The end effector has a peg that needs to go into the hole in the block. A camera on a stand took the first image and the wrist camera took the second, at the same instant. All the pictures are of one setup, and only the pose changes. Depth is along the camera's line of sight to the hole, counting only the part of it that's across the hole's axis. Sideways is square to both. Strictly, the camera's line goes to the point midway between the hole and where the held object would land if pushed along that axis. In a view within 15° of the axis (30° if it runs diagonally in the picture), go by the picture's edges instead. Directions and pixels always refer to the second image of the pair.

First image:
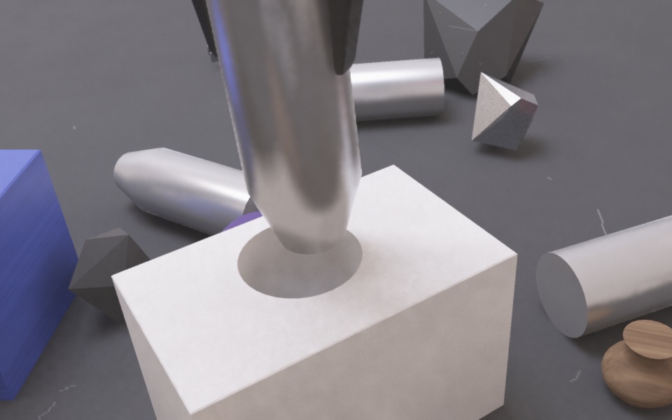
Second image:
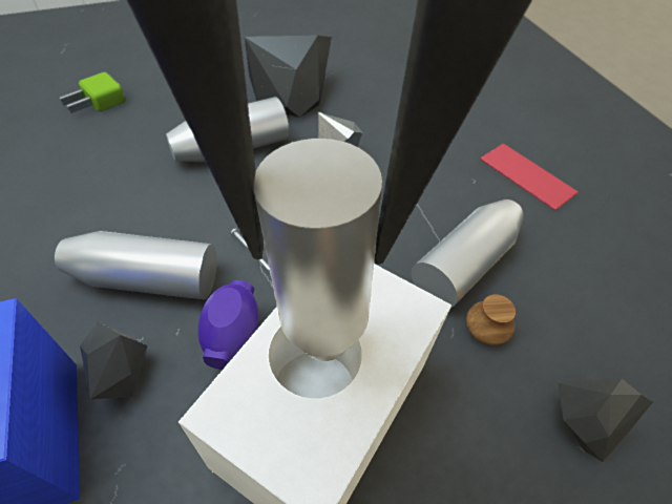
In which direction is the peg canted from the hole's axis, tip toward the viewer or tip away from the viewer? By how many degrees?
0°

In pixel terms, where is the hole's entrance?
[315, 352]

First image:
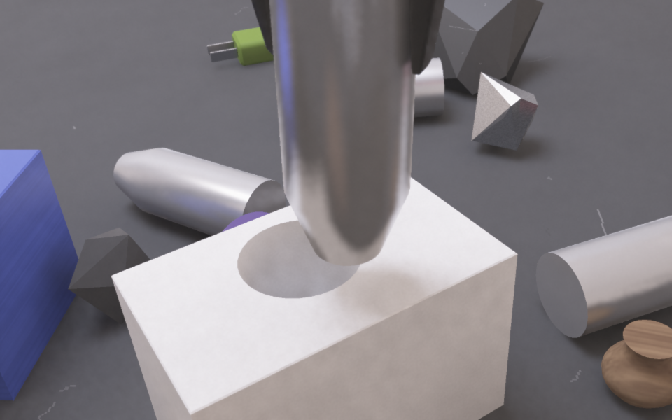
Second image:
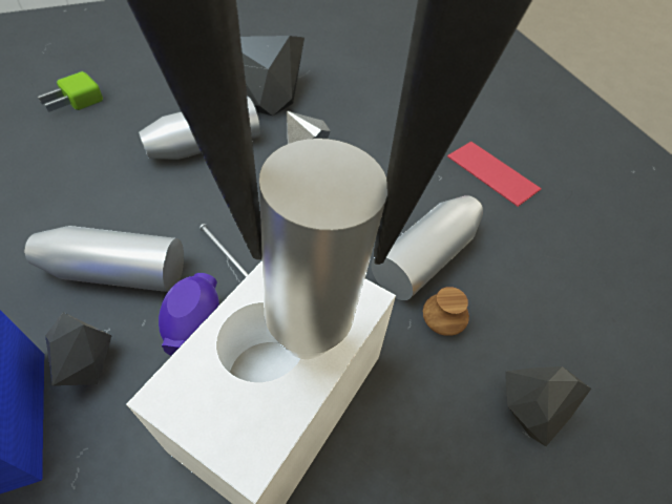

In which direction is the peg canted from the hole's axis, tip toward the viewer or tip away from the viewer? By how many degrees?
away, 1°

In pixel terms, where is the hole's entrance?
[261, 340]

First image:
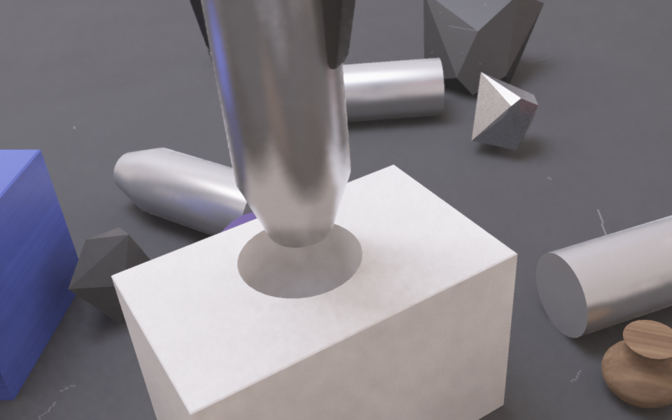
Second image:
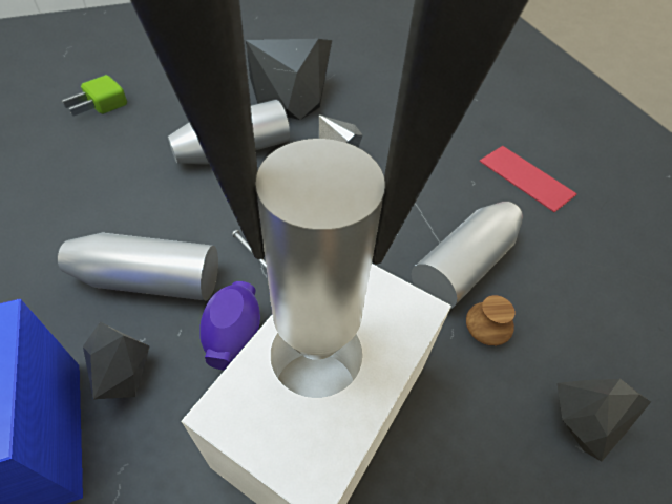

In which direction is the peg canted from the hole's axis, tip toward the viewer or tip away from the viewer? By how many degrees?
away, 1°

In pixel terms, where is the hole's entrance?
[316, 352]

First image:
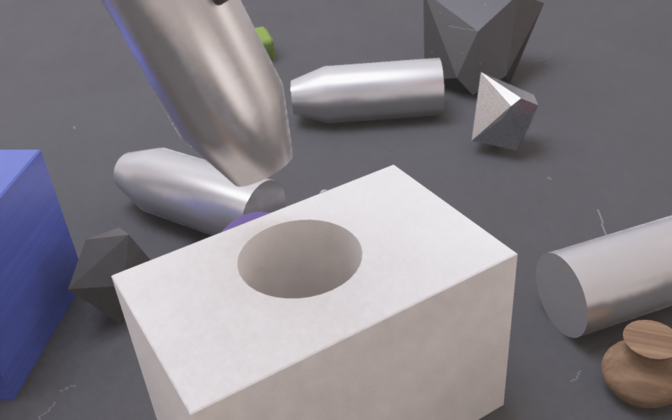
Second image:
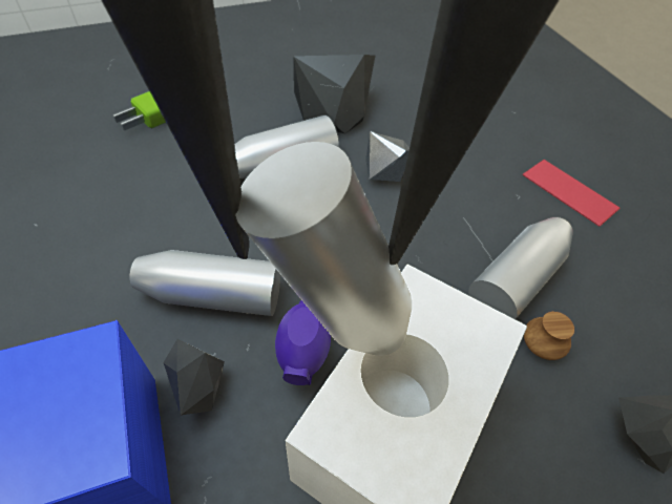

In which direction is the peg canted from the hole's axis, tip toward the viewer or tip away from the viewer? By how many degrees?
away, 9°

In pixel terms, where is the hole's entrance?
[404, 373]

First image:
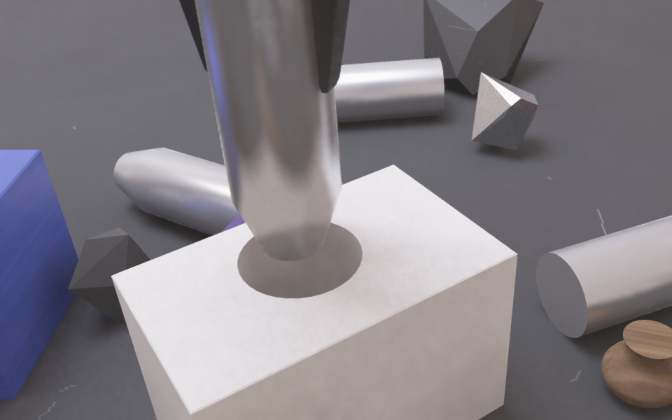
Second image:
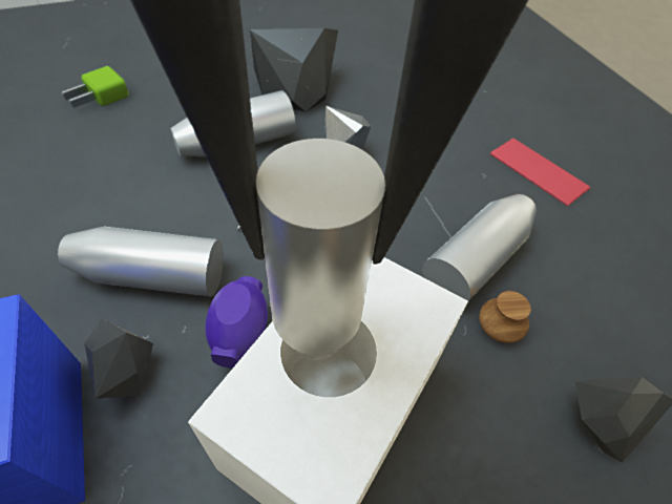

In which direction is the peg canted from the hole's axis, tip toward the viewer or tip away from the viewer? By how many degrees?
0°

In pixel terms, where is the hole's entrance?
[328, 350]

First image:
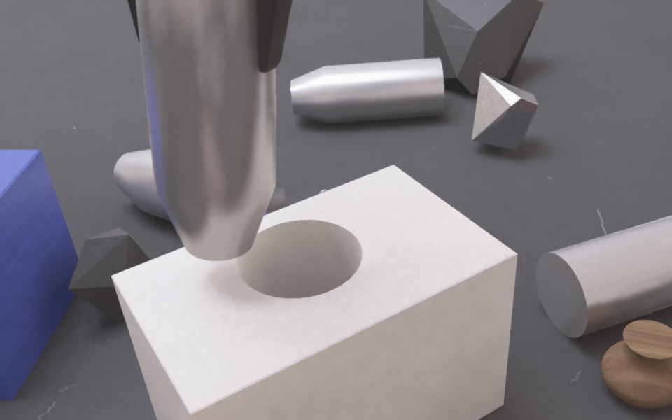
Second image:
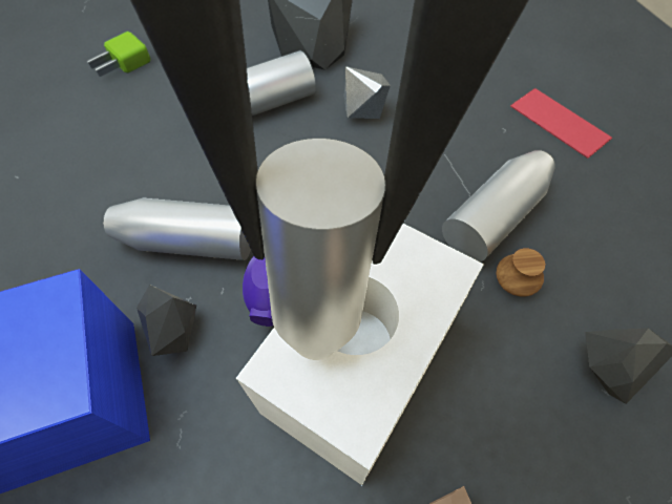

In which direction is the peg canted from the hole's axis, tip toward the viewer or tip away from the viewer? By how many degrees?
toward, 7°

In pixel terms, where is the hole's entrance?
[355, 313]
